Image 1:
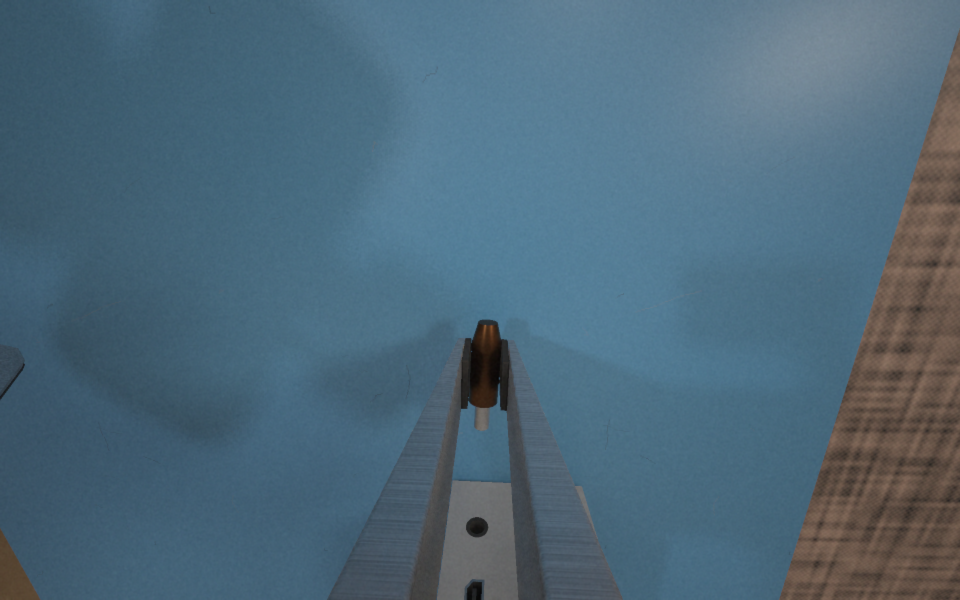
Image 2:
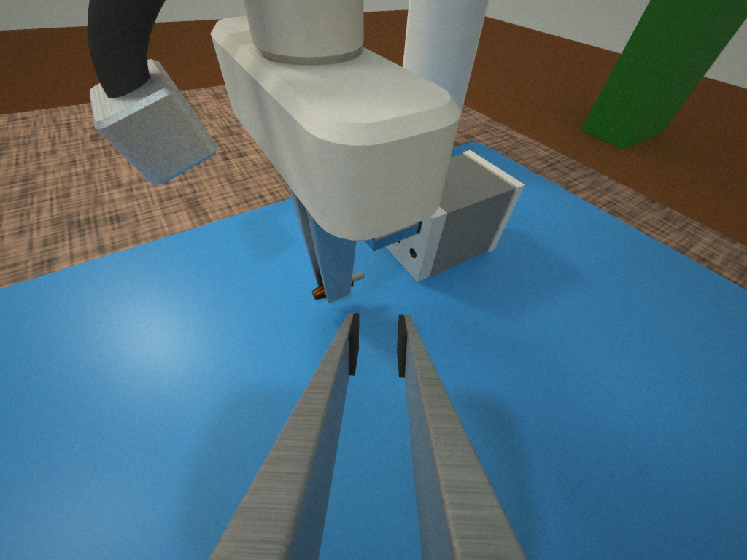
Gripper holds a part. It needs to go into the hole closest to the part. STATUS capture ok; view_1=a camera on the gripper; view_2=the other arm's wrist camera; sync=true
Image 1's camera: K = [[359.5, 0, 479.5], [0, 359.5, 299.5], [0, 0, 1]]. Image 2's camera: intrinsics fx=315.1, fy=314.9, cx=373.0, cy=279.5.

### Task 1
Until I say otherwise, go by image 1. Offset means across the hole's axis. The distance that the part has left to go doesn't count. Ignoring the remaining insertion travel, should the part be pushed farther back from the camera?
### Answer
No.
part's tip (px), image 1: (481, 428)
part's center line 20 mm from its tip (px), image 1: (484, 377)
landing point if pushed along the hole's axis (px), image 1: (478, 523)
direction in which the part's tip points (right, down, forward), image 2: [0.87, -0.38, 0.32]

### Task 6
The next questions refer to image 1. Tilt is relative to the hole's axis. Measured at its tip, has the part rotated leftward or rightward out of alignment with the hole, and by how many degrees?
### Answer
Leftward, 1.6°
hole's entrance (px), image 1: (477, 527)
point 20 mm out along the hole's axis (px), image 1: (478, 486)
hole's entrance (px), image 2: (412, 253)
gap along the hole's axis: 45.3 mm
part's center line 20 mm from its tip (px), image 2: (339, 284)
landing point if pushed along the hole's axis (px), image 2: (412, 254)
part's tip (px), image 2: (363, 274)
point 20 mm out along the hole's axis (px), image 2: (392, 261)

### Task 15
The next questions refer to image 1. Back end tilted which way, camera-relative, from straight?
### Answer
Away from the camera.

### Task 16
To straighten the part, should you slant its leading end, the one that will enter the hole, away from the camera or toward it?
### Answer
away
